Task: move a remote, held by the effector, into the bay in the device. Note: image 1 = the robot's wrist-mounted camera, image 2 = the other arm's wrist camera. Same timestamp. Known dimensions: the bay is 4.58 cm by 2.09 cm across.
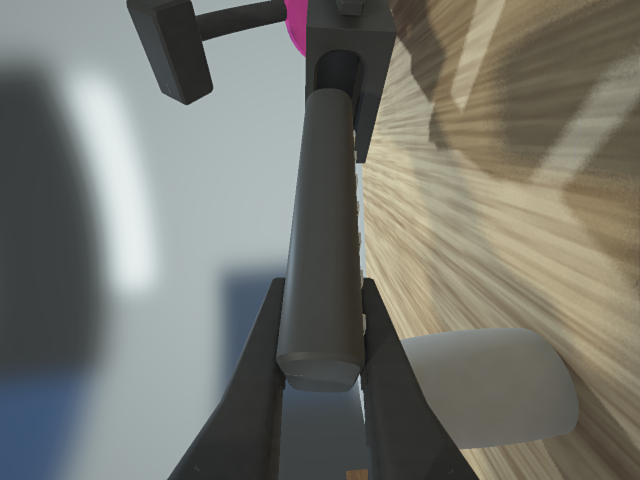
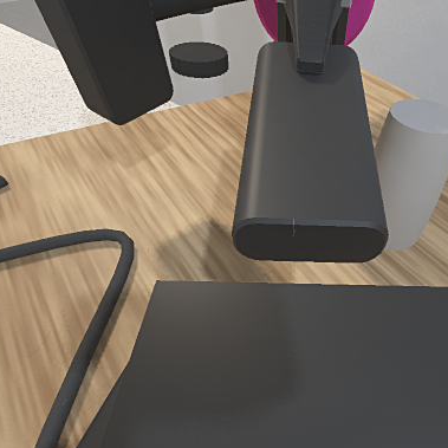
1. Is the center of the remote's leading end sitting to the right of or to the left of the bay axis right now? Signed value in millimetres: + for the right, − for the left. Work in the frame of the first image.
-4.7

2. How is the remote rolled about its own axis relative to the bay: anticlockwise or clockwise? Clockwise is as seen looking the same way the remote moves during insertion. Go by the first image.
Anticlockwise

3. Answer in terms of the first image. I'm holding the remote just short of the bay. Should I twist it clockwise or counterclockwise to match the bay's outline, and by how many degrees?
Clockwise, 4 degrees.

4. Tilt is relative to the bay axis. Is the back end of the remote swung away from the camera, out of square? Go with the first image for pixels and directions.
No

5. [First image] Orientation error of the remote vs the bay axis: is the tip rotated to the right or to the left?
Right

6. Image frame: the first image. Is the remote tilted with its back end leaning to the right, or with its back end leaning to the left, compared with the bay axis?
Left

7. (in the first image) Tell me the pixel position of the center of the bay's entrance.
[337, 103]

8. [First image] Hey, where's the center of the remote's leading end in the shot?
[328, 135]

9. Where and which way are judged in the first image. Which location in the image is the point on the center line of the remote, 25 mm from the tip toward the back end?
[327, 174]

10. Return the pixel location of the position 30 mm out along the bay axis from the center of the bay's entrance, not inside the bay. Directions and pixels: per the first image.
[339, 145]

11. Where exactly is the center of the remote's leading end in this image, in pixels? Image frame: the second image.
[310, 244]

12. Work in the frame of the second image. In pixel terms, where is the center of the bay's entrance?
[298, 316]

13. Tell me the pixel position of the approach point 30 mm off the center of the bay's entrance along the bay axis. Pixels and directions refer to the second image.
[302, 230]

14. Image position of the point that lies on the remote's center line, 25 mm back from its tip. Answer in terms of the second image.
[309, 183]

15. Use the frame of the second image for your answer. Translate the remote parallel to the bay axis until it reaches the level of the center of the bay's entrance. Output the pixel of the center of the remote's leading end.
[307, 308]

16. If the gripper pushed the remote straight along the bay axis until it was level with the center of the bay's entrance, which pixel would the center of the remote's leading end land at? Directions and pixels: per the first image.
[327, 108]
